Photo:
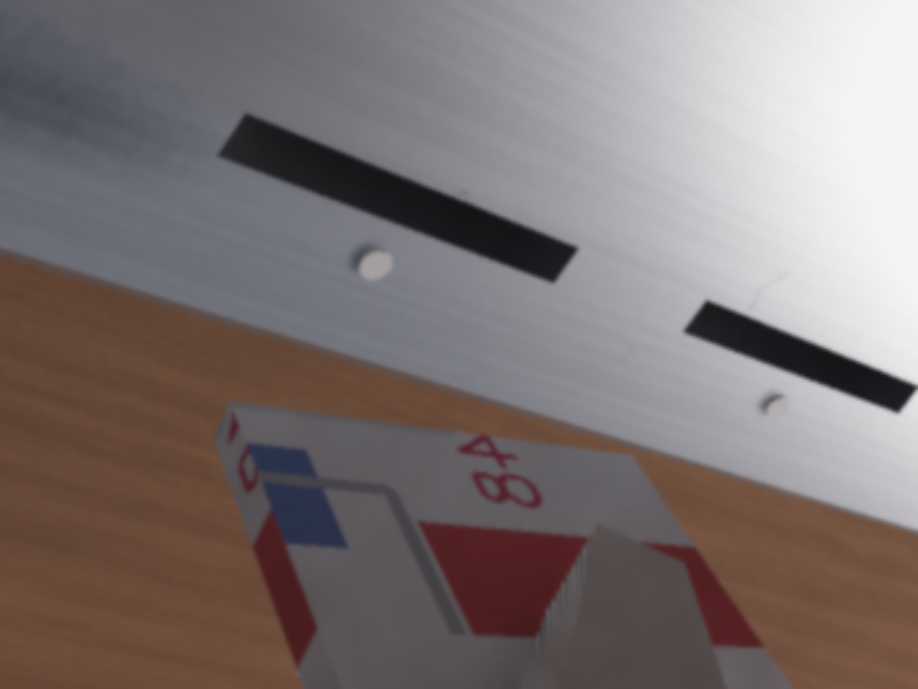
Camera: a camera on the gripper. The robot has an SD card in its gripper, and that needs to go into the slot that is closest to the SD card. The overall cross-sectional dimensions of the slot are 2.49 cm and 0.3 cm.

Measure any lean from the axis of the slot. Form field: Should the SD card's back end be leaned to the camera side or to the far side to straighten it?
The back end should be leaned 2° to the far side.
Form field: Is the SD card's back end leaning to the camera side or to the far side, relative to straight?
The back end leans 2° to the camera side.
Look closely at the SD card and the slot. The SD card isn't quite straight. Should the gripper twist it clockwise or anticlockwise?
clockwise
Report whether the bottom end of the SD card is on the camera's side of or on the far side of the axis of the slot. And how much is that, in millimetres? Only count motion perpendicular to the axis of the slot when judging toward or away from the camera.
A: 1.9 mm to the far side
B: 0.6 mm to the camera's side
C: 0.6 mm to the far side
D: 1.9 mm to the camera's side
A
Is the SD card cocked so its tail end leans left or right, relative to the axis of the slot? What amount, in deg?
Right, 2°
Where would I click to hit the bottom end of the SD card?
[438, 445]
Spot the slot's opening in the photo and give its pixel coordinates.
[412, 205]
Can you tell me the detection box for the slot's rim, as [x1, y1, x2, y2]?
[216, 112, 579, 284]
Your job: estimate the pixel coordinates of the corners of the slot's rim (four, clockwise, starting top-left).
[245, 112], [579, 247], [554, 284], [216, 156]
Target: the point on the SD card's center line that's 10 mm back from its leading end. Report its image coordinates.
[510, 576]
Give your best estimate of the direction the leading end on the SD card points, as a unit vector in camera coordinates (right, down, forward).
[-0.46, -0.43, 0.78]
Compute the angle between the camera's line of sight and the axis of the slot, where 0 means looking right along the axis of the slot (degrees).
38°
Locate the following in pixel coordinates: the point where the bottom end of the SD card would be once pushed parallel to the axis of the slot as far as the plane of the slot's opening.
[351, 265]
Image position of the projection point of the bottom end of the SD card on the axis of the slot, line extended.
[509, 375]
